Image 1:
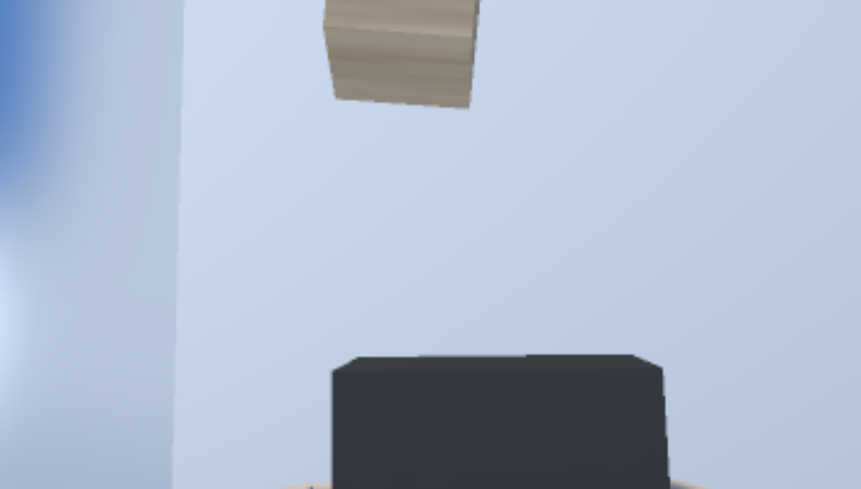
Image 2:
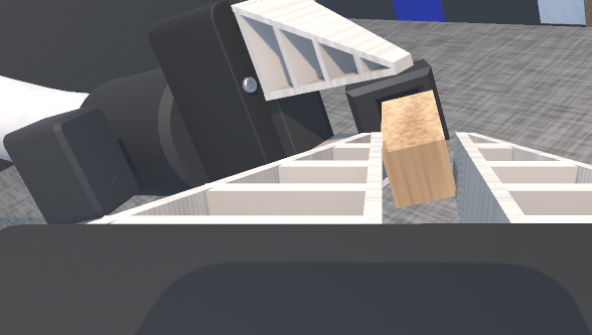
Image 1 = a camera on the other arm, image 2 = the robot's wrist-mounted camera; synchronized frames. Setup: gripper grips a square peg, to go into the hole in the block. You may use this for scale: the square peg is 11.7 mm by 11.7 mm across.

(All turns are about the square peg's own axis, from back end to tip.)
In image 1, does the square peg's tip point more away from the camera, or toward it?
toward

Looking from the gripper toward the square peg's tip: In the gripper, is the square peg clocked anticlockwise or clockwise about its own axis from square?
anticlockwise

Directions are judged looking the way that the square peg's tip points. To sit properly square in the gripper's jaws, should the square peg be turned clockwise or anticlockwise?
clockwise

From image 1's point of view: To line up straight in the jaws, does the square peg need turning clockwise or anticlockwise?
anticlockwise
